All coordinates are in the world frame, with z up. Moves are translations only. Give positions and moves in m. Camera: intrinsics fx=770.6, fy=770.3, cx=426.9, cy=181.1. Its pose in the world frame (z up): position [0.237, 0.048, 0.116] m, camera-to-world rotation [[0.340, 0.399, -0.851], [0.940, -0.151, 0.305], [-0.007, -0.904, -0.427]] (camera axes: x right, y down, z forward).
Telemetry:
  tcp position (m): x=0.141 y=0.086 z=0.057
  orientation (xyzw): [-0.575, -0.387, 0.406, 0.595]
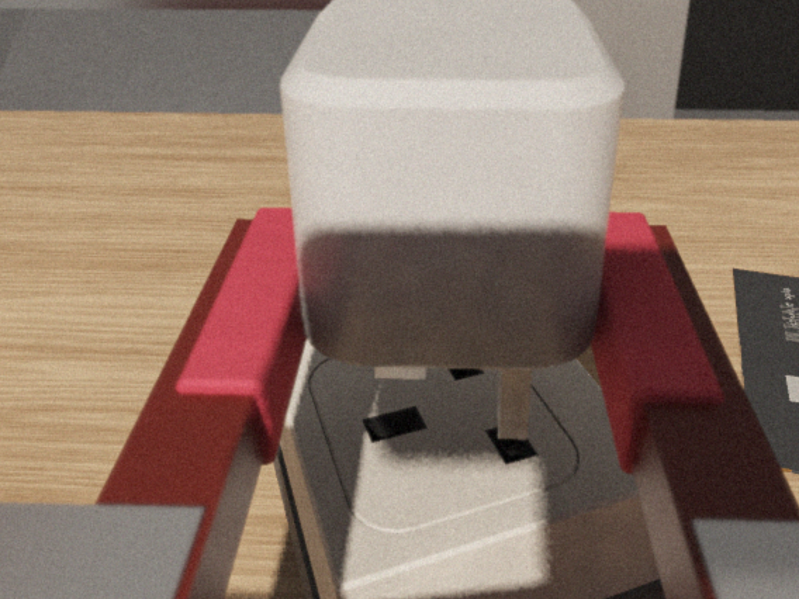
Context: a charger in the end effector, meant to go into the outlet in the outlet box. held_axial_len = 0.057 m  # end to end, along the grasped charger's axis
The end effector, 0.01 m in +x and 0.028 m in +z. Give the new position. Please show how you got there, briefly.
Now at x=0.141 y=0.086 z=0.057
Move by x=0.010 y=0.000 z=0.028
x: 0.141 + 0.010 = 0.151
y: 0.086 + 0.000 = 0.086
z: 0.057 + 0.028 = 0.085
Answer: x=0.151 y=0.086 z=0.085
